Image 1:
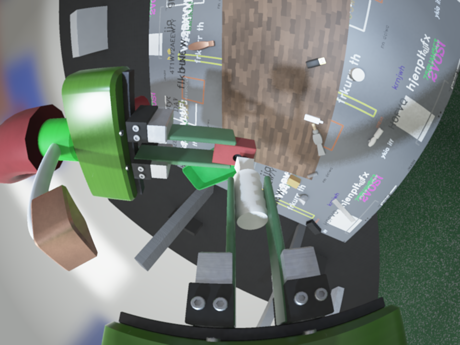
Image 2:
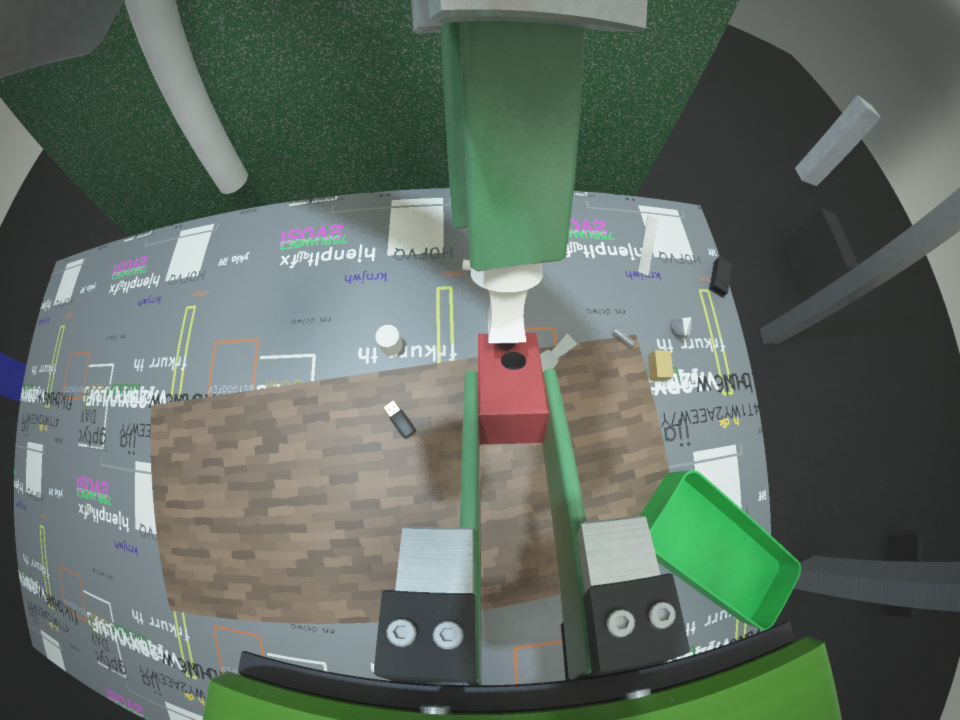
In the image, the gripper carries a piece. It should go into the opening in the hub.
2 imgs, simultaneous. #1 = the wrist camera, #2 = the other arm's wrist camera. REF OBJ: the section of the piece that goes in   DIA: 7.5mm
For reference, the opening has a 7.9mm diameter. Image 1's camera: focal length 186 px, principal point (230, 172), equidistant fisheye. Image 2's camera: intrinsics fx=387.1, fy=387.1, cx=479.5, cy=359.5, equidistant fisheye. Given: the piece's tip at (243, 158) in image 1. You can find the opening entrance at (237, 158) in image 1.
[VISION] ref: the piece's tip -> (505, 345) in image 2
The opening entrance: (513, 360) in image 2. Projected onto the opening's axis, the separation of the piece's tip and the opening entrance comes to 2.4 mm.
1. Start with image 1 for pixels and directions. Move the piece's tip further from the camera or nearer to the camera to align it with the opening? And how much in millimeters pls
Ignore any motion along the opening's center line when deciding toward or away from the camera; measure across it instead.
Further, 0.9 mm
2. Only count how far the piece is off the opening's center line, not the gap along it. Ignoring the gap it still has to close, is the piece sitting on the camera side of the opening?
Yes
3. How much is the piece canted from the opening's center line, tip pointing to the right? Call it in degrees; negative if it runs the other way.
-2
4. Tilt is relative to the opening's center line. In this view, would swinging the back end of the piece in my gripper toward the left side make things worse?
No
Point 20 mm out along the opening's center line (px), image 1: (238, 173)
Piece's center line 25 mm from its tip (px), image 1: (246, 178)
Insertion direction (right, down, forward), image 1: [0.00, -0.64, 0.77]
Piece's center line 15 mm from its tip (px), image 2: (506, 306)
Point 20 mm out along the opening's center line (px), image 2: (516, 309)
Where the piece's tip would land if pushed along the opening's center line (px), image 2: (505, 350)
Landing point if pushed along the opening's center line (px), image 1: (243, 156)
